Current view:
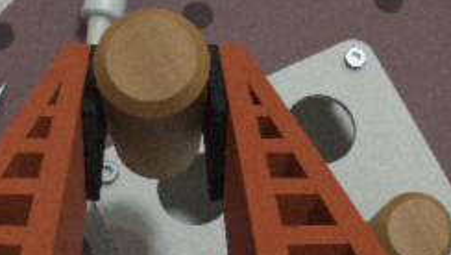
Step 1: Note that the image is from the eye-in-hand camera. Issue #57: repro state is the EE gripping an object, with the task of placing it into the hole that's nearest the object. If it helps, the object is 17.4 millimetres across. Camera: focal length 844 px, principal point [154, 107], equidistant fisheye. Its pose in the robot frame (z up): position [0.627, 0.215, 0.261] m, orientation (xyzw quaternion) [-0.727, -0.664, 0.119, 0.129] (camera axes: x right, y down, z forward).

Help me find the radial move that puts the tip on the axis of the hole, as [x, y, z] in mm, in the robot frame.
[3.2, 8.5, 0.0]

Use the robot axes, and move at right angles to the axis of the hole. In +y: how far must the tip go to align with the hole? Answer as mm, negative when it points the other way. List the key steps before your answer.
Move right ≈ 9.0 mm, along [0.18, 0.98, 0.00]
Move away from the camera ≈ -1.6 mm, along [-0.98, 0.18, 0.00]
y: 9.0 × 0.98 + -1.6 × 0.18 = 8.5 mm
Answer: 8.5

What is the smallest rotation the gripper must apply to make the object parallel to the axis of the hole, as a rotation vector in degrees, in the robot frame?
[-1, -3, 0]

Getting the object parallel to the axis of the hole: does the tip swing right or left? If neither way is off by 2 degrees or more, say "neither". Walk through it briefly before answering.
Tip at [157, 139]
30 mm back along its center line: [153, 92]
If it were straight, that would be at [157, 83]
The difference has a component of 2.8 px left
At about 6.02 px/mm, that's 2.8 / 6.02 = 0.5 mm
Its upper end leans asin(0.5 / 30) = 1° that way, so its tip points right
Answer: neither

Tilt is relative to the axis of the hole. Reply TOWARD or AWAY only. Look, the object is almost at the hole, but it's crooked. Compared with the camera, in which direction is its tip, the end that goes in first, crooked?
AWAY

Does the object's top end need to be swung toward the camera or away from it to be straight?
The top end needs to be swung away from the camera.

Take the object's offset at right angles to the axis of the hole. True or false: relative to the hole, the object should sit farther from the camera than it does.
False

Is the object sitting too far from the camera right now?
Yes

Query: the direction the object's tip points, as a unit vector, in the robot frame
[-0.06, 0.03, -1.00]

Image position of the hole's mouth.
[195, 188]

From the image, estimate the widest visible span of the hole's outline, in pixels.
76 px

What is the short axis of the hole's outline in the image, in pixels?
73 px

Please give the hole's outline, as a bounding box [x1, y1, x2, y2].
[157, 151, 232, 225]

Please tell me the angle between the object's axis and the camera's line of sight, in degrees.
15 degrees

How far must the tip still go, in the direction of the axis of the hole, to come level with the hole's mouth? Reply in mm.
Can't tell exactly from nearly end-on: probably 14 to 35 mm. A side view would help.

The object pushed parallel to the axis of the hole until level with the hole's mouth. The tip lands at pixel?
[157, 178]

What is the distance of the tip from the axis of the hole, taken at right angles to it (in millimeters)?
9.1 mm
